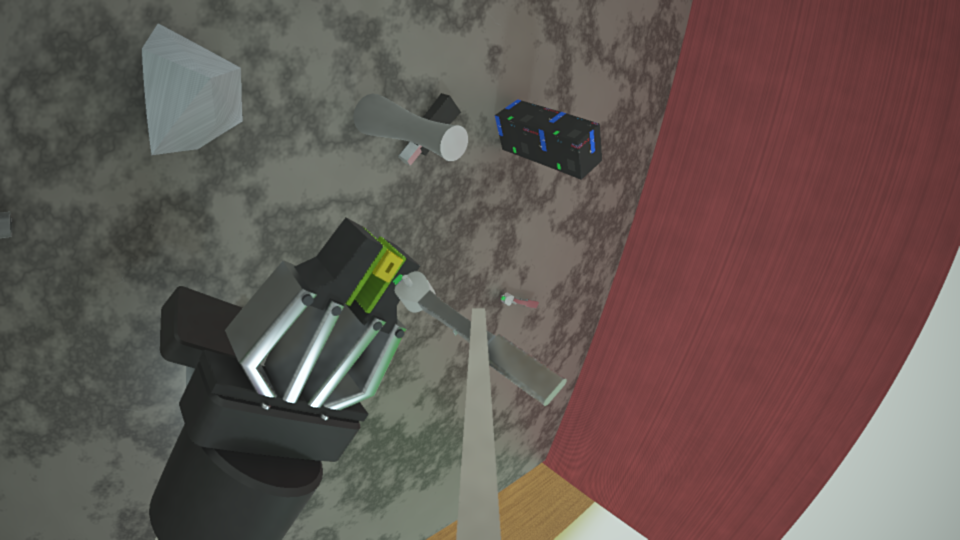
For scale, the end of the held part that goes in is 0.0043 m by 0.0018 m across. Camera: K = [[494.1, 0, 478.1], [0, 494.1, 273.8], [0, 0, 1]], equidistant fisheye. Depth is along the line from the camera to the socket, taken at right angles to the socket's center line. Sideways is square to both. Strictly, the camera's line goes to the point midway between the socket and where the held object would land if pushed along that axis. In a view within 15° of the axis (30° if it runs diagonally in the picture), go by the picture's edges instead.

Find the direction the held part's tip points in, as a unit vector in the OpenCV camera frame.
[-0.67, -0.40, 0.63]

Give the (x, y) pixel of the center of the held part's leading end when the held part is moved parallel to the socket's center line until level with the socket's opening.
(385, 269)

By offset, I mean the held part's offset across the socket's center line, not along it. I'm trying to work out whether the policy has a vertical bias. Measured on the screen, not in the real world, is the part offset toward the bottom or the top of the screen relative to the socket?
Bottom

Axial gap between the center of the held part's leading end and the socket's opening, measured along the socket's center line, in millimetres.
9.3 mm

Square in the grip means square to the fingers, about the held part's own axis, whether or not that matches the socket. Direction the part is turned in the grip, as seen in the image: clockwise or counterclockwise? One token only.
counterclockwise

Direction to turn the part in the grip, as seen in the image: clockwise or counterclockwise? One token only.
clockwise

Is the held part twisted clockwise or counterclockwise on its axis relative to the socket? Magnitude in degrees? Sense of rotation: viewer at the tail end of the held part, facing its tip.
Can't tell exactly from this view: somewhere between 36° clockwise and 5° clockwise. I'd look again from closer, or from another side.

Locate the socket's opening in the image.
(389, 267)

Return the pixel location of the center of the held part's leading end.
(397, 278)

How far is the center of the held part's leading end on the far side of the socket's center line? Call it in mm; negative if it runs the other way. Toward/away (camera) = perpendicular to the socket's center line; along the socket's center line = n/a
-1.5

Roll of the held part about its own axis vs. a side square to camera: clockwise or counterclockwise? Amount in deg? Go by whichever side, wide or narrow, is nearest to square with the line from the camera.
Unclear from this view: somewhere between 38° clockwise and 7° clockwise. I'd look again from closer, or from another side.

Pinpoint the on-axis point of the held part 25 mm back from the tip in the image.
(435, 306)
